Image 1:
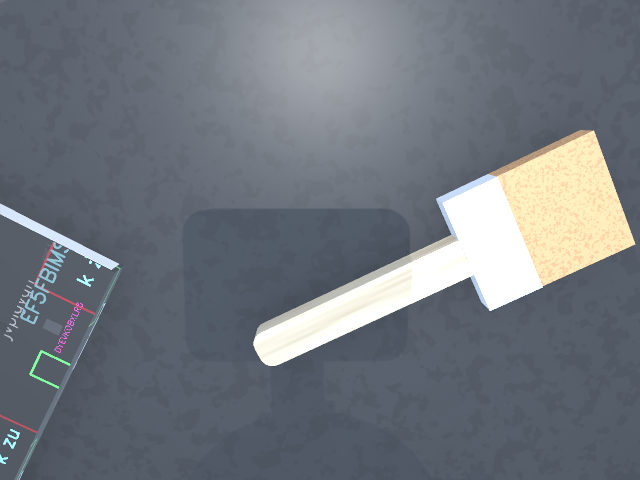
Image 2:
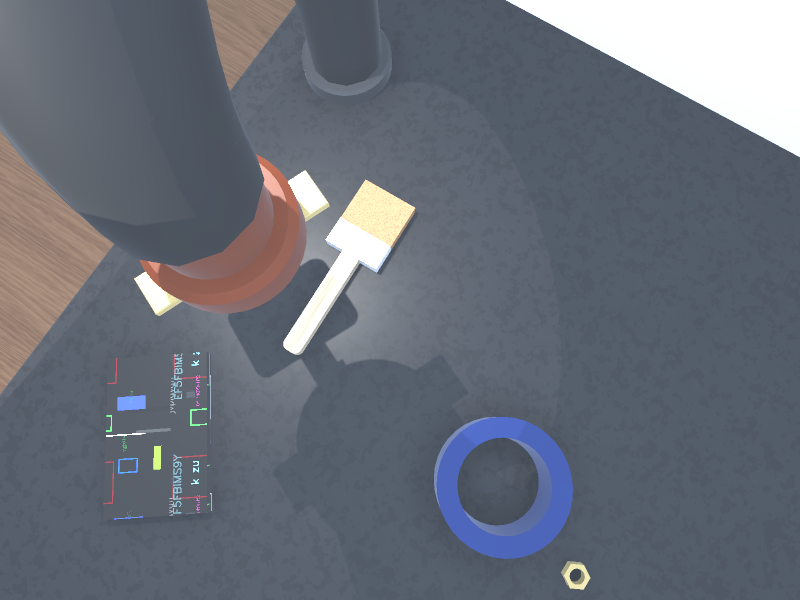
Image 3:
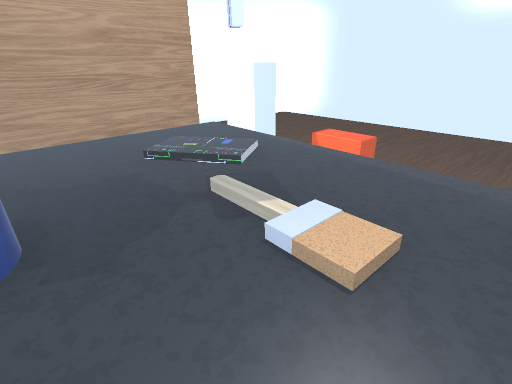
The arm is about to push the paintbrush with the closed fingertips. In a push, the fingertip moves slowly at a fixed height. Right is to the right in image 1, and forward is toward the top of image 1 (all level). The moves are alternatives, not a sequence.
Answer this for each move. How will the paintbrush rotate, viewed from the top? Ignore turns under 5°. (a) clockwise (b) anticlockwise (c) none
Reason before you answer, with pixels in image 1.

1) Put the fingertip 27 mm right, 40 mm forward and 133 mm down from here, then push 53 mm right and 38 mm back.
Center of mass: [469, 251]
Path: [379, 220] to [489, 300]
Looking along the push, its line passes 13 mm right of the center of mass.
Pushing on the right turns it counterclockwise.
Answer: b

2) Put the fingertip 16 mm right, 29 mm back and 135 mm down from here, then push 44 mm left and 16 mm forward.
Center of mass: [469, 251]
Path: [352, 360] to [260, 329]
Looking along the push, its line passes 68 mm left of the center of mass.
Pushing on the left turns it clockwise.
Answer: a

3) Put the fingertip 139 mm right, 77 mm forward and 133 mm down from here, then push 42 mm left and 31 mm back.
Center of mass: [469, 251]
Path: [637, 136] to [535, 207]
The line of the push goes through the center of mass.
That leaves almost no lever to turn it.
Answer: c

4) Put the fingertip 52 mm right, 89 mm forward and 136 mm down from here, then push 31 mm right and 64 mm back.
Center of mass: [469, 251]
Path: [437, 107] to [498, 250]
Looking along the push, its line passes 12 mm left of the center of mass.
Pushing on the left turns it clockwise.
Answer: a

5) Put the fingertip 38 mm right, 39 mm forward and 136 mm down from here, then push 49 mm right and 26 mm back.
Center of mass: [469, 251]
Path: [402, 222] to [504, 276]
Looking along the push, its line passes 3 mm right of the center of mass.
The fingertip meets that side 36° from head-on, so it slides along it, and the force ends up right of the center of mass.
That turns it counterclockwise.
Answer: b

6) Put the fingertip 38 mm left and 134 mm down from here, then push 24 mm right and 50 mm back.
Center of mass: [469, 251]
Path: [238, 303] to [291, 400]
Looking along the push, its line passes 107 mm right of the center of mass.
Pushing on the right turns it counterclockwise.
Answer: b
